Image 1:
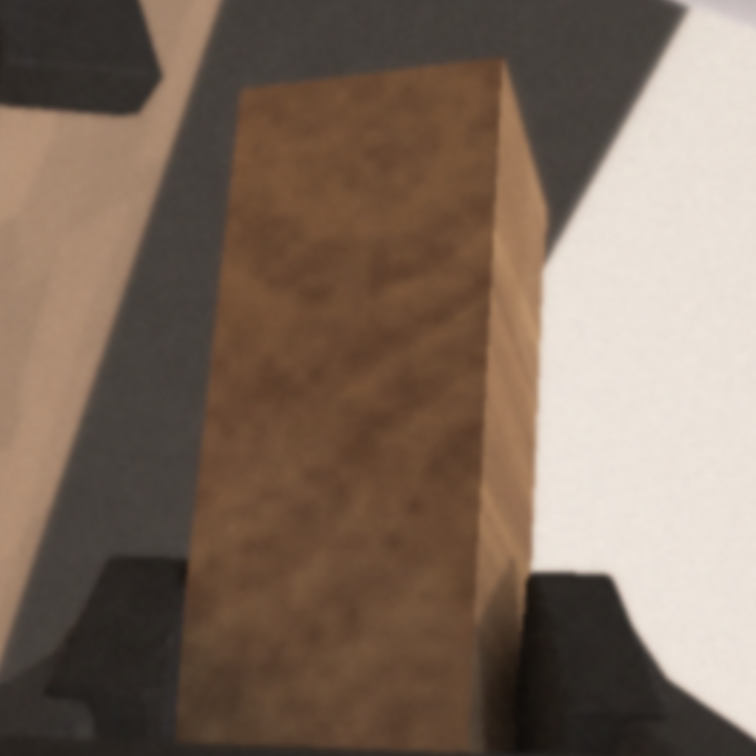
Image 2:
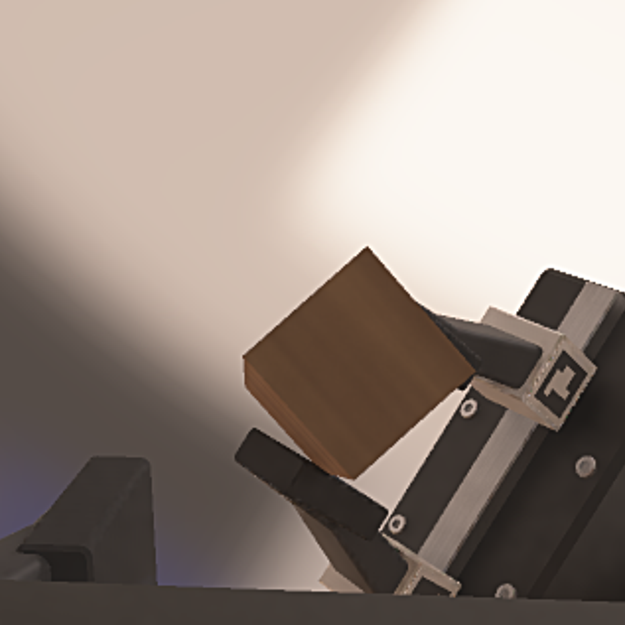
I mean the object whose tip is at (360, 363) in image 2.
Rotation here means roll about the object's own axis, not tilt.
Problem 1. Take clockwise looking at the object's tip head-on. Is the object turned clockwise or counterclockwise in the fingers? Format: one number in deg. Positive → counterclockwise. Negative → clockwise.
-16
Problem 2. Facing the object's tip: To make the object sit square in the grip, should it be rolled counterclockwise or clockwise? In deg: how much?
counterclockwise, 16 deg
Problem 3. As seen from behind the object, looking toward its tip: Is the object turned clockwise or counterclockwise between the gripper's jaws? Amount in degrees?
counterclockwise, 16 deg
